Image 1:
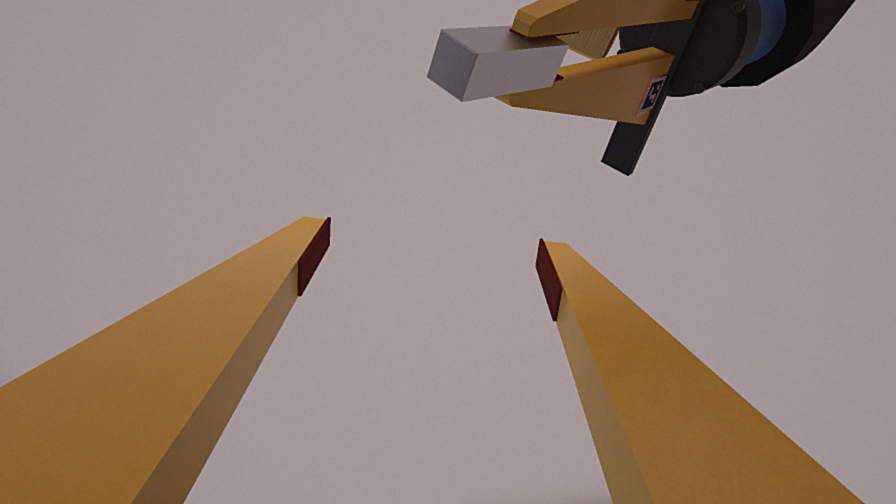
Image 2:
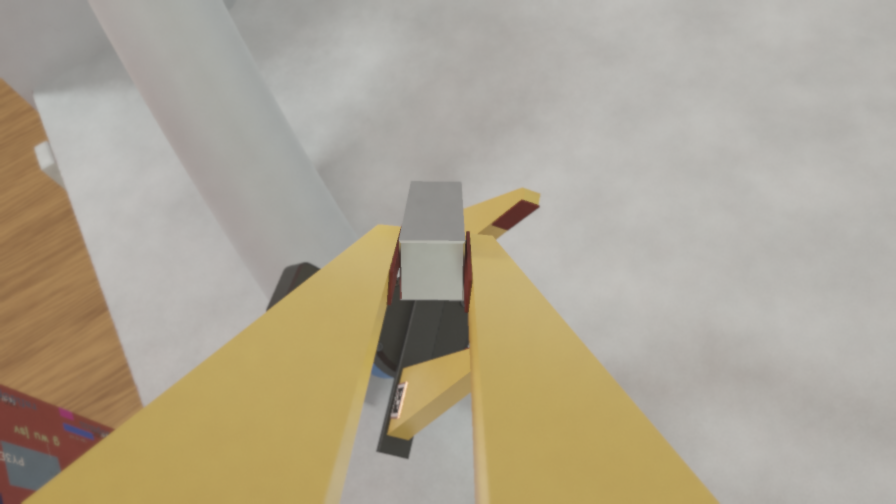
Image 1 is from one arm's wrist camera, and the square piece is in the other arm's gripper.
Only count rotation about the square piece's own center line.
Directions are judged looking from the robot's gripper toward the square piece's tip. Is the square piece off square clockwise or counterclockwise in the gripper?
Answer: counterclockwise
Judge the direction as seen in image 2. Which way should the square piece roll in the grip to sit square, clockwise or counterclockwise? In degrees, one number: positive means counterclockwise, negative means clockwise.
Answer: -5
